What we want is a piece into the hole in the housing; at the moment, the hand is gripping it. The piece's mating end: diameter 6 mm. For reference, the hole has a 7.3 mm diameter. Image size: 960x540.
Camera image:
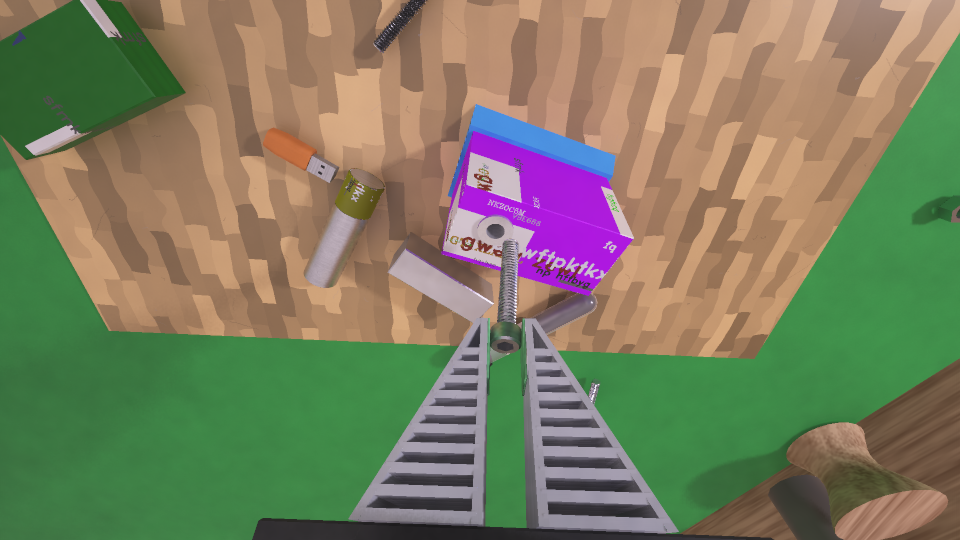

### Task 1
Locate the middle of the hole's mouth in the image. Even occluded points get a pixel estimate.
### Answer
(495, 231)
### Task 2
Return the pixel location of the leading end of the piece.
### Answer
(510, 244)
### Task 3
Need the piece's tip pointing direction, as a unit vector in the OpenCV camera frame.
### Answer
[0.09, -0.74, 0.67]
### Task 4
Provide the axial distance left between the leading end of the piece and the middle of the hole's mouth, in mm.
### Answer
9.6 mm
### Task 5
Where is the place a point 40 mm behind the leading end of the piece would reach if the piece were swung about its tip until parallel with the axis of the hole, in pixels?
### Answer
(513, 329)
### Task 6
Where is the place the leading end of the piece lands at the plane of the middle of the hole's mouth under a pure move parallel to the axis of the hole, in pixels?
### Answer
(510, 228)
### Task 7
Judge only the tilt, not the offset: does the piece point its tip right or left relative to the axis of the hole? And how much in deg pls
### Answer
right, 3°
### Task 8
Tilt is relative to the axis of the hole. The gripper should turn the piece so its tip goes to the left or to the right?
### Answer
So the tip goes to the left.
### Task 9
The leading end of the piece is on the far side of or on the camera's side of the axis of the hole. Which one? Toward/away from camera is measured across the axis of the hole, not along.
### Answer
camera's side
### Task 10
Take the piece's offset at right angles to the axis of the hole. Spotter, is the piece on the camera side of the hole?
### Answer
Yes
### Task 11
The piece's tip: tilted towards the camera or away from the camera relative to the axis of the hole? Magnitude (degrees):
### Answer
towards, 6°
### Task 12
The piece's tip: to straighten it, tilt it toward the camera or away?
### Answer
Away, by 6°.
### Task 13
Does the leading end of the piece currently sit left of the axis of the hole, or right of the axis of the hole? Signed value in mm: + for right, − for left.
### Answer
5.7
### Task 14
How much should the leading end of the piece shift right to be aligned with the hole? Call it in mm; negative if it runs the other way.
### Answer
-5.7
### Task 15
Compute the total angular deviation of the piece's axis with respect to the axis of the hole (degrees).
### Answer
7°
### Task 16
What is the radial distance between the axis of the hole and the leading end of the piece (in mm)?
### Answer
5.8 mm
